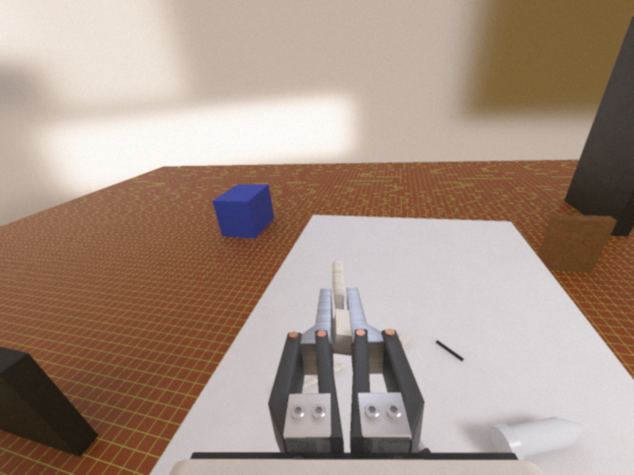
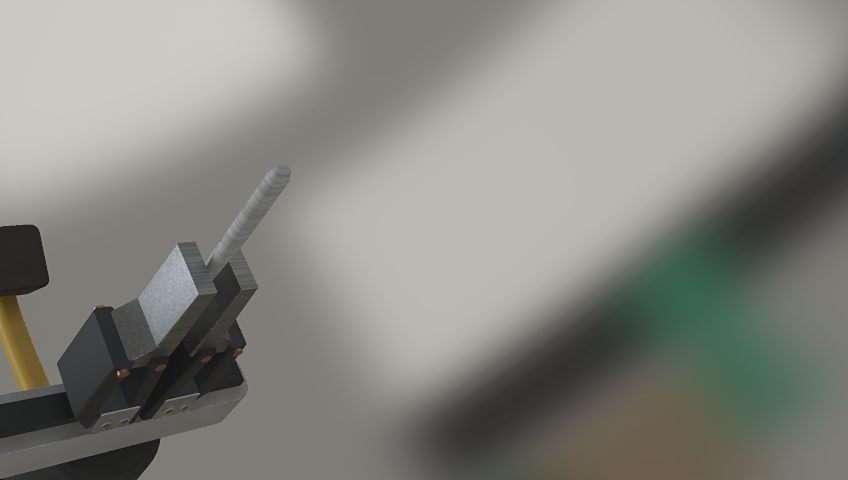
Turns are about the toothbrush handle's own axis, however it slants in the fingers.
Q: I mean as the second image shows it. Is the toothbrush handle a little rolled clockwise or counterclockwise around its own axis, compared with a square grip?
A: Counterclockwise

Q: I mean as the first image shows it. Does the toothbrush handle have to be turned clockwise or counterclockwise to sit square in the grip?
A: Counterclockwise

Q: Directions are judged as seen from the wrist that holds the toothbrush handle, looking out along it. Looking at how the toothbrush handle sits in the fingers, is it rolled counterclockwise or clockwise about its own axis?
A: Clockwise

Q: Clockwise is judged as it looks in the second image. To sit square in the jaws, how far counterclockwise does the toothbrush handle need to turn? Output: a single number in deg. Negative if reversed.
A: -12

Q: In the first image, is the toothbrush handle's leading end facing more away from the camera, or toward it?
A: Away
